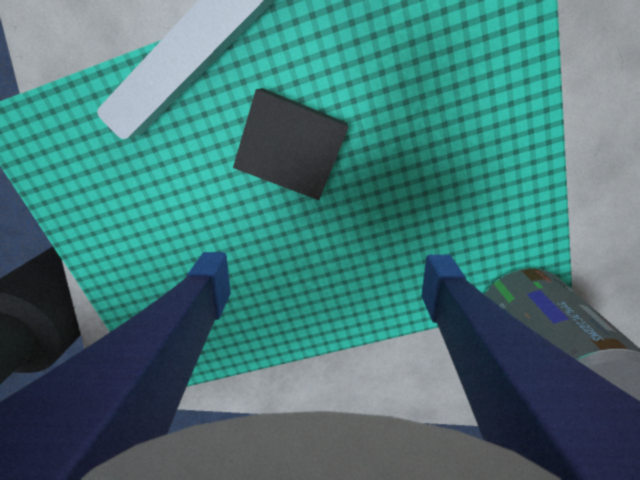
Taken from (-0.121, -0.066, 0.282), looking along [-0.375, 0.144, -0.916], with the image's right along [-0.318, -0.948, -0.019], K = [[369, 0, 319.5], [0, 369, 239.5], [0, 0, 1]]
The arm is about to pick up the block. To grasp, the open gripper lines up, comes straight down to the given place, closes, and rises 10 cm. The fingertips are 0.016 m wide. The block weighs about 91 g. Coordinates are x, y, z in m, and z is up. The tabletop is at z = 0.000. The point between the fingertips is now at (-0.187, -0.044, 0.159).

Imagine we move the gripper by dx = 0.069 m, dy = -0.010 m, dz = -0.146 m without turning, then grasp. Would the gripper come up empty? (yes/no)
yes
